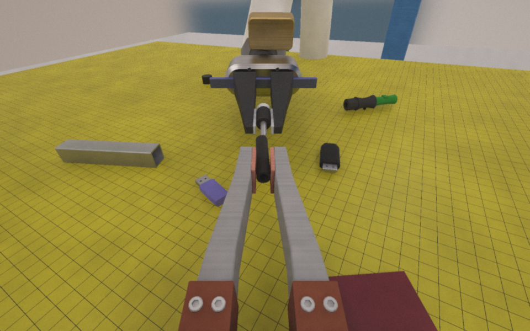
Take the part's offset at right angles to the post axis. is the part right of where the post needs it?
no
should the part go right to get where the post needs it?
yes
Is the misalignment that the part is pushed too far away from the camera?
No
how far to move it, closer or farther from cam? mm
farther, 2.4 mm
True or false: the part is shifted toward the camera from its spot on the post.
True
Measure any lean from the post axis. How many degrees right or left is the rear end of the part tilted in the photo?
2° right.
